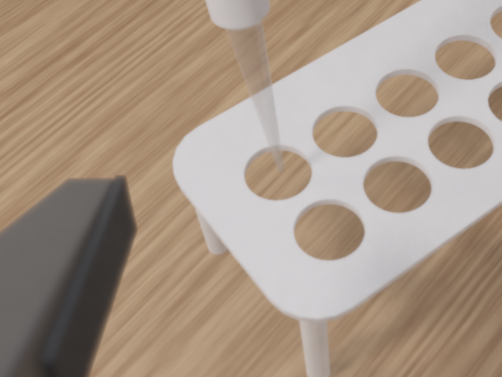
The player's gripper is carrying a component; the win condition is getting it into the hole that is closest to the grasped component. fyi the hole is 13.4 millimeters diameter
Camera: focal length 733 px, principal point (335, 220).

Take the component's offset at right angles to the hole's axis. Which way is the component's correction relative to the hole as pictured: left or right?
Left
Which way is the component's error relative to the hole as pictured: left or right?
Right
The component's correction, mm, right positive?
-0.6 mm
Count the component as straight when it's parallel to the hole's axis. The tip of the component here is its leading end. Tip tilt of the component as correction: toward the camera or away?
As correction, the tip should be tilted 7° away from the camera.
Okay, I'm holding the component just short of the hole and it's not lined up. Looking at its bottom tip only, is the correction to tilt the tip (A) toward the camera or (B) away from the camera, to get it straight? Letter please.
B
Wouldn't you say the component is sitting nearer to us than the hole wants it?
Yes
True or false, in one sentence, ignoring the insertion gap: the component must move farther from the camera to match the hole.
True, it must move farther from the camera.
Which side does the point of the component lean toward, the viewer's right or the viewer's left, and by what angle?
The viewer's right, 5°
